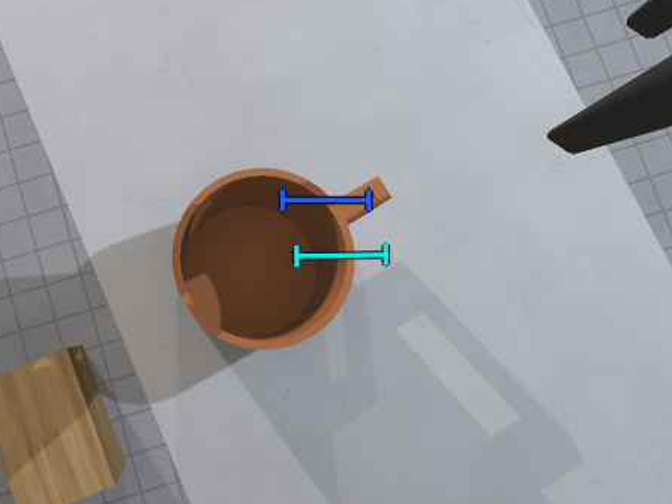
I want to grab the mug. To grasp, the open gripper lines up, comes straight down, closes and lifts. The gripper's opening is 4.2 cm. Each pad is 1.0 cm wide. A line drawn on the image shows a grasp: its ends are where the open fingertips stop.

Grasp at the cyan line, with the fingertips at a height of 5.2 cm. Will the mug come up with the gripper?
Yes.
